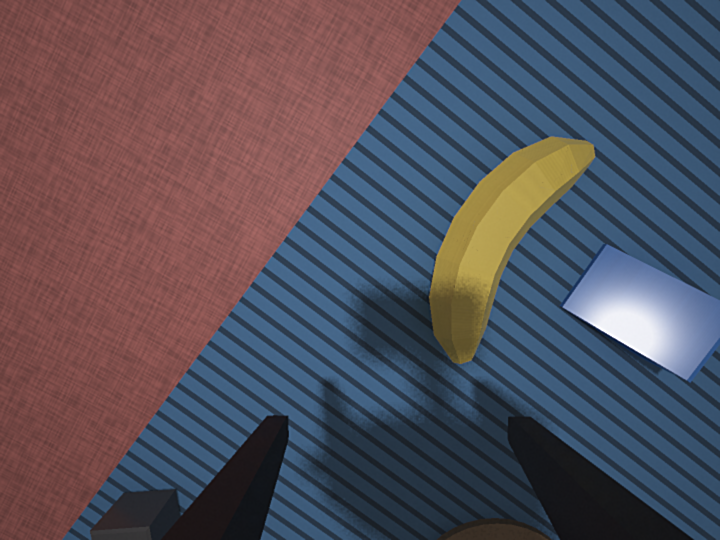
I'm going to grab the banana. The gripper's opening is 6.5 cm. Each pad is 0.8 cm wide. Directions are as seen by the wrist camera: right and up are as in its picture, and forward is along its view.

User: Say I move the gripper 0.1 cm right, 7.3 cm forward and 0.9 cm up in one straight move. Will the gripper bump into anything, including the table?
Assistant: Yes

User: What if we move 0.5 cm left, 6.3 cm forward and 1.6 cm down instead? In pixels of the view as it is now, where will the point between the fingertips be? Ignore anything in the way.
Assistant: [373, 407]

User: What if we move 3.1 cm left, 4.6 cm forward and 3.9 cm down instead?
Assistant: [313, 475]
